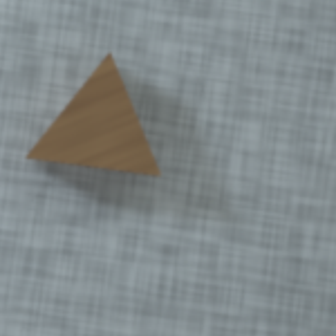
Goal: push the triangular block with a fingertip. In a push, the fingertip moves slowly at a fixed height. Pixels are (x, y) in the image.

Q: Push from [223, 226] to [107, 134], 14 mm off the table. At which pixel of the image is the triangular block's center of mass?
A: [96, 129]

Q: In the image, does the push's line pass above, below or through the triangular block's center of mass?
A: Through it

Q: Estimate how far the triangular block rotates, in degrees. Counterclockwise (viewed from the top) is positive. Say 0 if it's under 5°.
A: 0
